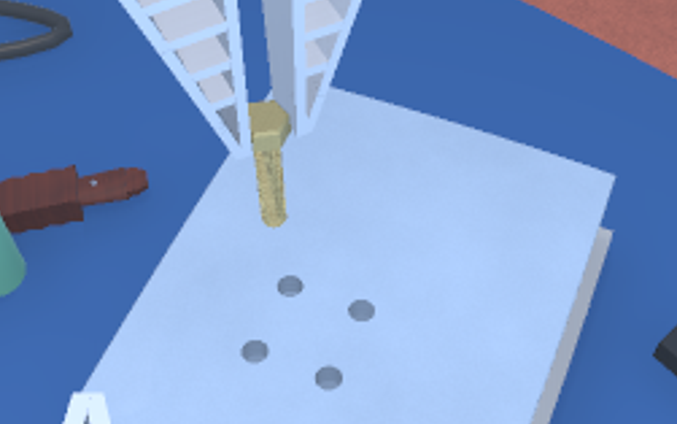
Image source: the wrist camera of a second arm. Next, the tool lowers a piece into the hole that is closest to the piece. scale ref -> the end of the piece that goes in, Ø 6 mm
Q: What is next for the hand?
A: Swing the piece's upper end 5 deg farther from the camera, pivoting on its tip. Move the piece 2.3 mm right and 2.1 mm closer to the camera. Then push it straight in.

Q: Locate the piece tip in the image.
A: (274, 217)

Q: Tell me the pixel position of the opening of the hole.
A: (290, 286)

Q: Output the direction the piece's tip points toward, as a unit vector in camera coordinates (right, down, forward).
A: [0.04, 0.36, 0.93]

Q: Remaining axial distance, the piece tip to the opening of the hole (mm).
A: 25.1 mm

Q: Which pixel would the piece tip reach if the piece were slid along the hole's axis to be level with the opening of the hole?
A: (280, 280)

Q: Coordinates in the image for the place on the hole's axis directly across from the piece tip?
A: (284, 223)
